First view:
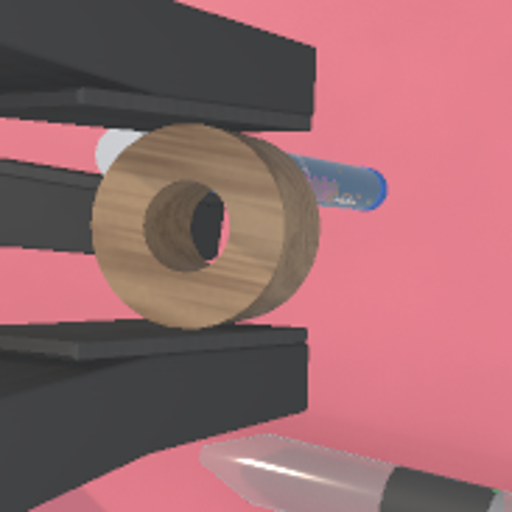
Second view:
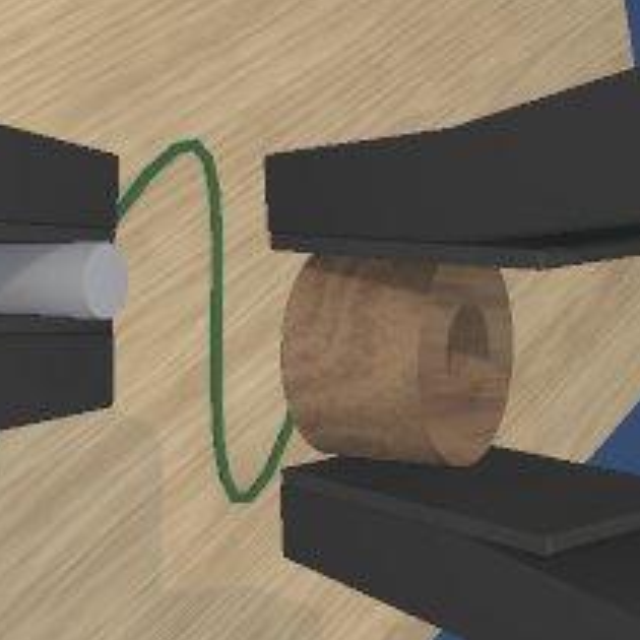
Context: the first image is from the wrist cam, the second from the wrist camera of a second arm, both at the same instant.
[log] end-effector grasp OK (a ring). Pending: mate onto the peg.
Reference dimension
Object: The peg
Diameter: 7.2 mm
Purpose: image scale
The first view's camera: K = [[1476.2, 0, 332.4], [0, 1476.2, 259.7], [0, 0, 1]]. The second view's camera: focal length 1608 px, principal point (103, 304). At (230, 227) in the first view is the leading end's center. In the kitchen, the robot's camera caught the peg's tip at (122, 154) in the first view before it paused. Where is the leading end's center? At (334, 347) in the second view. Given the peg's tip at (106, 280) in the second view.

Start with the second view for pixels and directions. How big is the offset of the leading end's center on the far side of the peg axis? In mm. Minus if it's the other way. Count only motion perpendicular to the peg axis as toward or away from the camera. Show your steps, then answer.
The second view: leading end at (334, 347), peg at (106, 280)
The first view: leading end at (230, 227), peg at (122, 154)
Let g be the gap along the axis, d the offset away from the second view's camera, and s the offset downward in the second view
s ≈ 5.6 mm
In the second view it looks 22.8 mm out along the axis: 0.8 g + 0.6 d - 0.01 s = 22.8
In the first view it looks -13.1 mm out along the axis: 0.39 g - 0.92 d + 0.04 s = -13.1
Solving: g = 13.4 mm, d = 20.2 mm
Answer: 20.2
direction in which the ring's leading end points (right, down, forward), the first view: [0.25, -0.01, 0.97]
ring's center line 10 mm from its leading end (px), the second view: (426, 351)
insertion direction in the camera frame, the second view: [-0.80, -0.03, 0.60]
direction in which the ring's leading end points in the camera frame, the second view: [-0.80, -0.03, 0.60]
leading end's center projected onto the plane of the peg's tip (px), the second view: (220, 341)
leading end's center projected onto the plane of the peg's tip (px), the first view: (265, 228)
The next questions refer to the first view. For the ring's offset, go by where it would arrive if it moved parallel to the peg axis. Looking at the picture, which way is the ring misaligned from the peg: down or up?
Down
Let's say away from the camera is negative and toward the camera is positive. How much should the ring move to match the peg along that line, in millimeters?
-19.6 mm
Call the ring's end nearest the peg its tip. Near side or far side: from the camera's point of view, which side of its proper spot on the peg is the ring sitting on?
Near side
